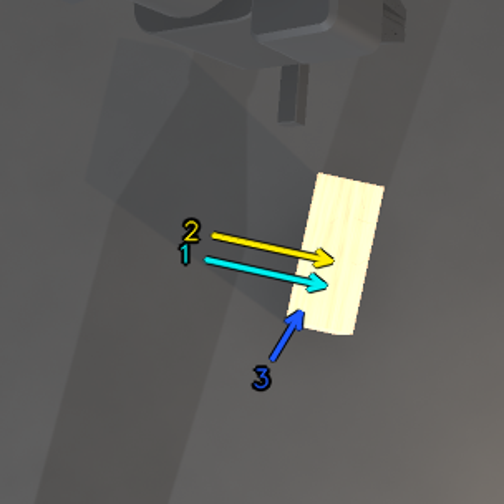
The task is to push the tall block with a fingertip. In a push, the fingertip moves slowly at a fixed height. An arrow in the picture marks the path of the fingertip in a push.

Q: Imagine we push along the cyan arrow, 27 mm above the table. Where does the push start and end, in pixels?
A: From (207, 259) to (323, 285)

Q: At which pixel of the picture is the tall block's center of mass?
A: (329, 263)

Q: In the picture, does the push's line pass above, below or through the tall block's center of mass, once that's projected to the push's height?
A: Below it

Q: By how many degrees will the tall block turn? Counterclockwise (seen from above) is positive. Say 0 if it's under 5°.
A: 26
